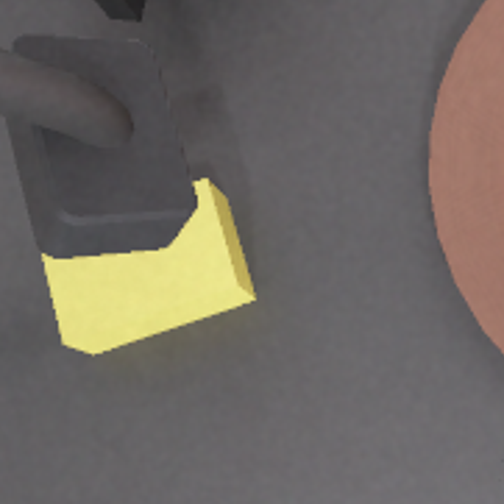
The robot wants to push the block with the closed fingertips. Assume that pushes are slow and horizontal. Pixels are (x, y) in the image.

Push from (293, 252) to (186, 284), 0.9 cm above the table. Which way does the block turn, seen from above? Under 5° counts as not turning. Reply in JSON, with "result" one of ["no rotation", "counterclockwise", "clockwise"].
{"result": "clockwise"}
